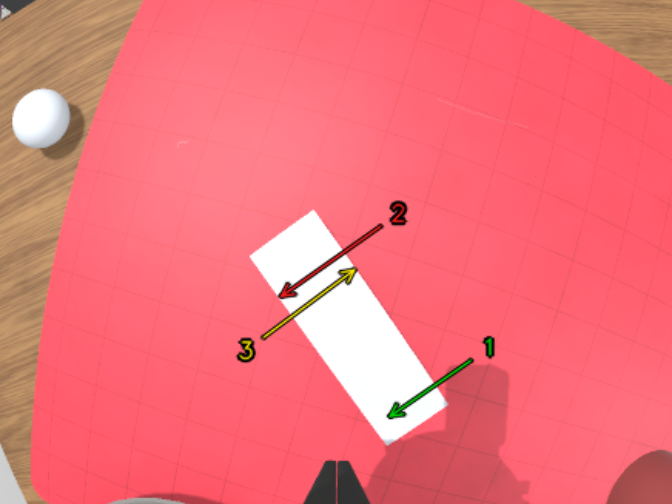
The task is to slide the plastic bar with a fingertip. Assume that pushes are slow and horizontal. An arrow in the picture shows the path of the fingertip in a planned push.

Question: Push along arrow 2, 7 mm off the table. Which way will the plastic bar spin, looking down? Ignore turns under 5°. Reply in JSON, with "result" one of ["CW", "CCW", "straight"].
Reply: {"result": "CCW"}
